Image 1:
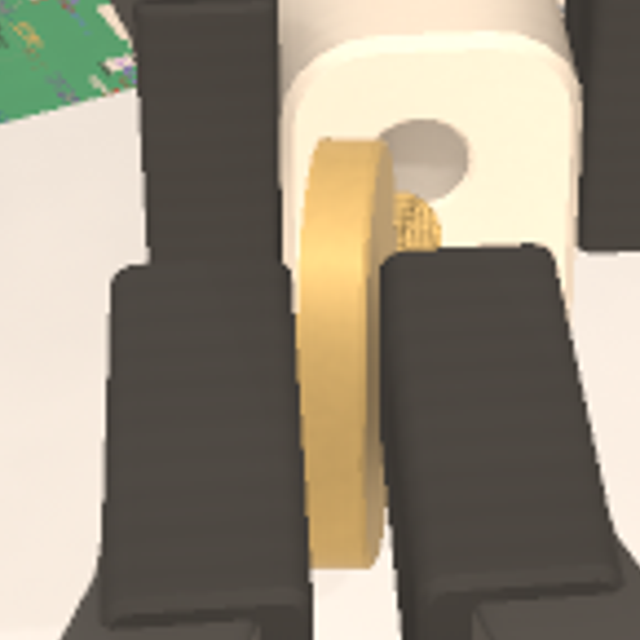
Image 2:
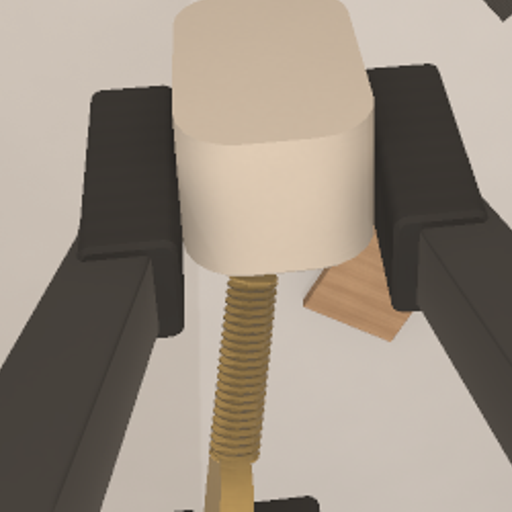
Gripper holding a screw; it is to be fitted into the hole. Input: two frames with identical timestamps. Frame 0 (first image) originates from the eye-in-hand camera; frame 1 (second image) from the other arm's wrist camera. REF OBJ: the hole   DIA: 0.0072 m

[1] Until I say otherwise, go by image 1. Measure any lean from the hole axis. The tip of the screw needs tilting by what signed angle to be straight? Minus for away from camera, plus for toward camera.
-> +25°

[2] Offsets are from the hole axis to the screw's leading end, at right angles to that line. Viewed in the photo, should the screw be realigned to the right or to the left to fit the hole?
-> Right

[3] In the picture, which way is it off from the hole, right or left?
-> left

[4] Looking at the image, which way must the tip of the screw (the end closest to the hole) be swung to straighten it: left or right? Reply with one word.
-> left

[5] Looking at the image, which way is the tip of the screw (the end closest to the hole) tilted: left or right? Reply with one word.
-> right
